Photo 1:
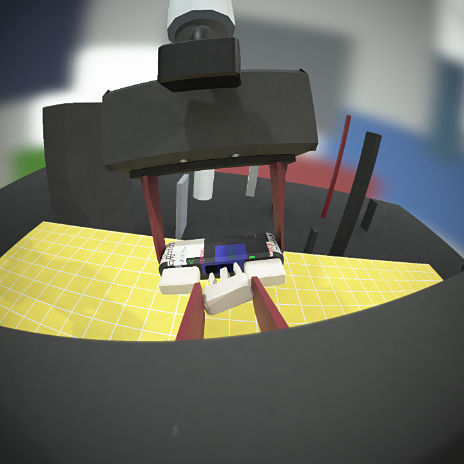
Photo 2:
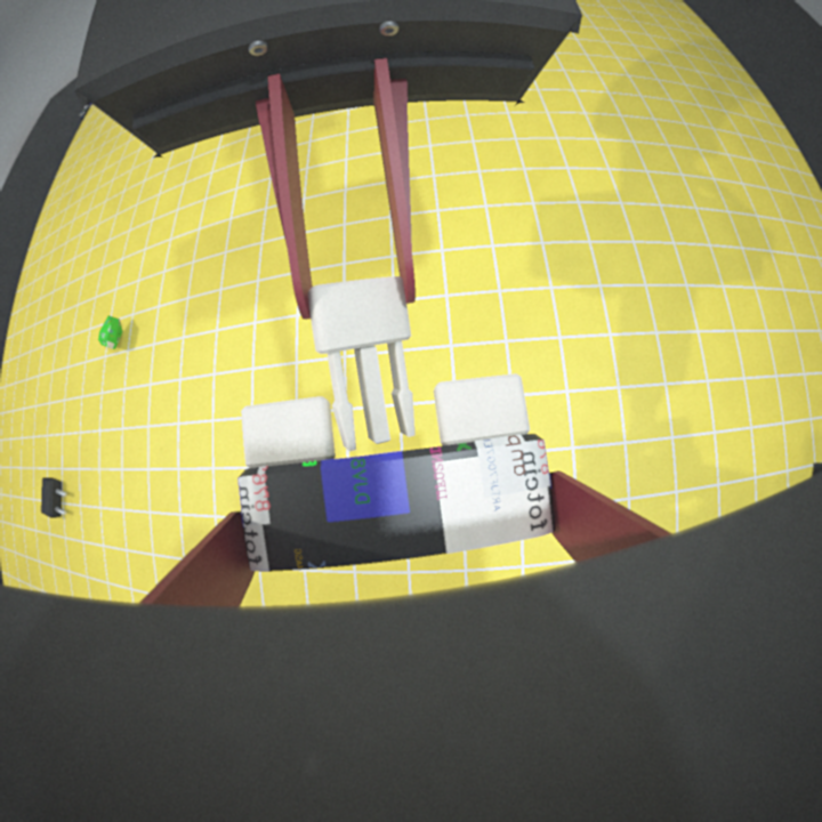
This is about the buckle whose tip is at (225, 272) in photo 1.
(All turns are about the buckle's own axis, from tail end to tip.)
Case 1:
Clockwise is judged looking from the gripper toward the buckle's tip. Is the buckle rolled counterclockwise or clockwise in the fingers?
counterclockwise
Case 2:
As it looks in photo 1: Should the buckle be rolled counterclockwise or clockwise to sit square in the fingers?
clockwise
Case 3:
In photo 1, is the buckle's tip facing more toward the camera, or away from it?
away
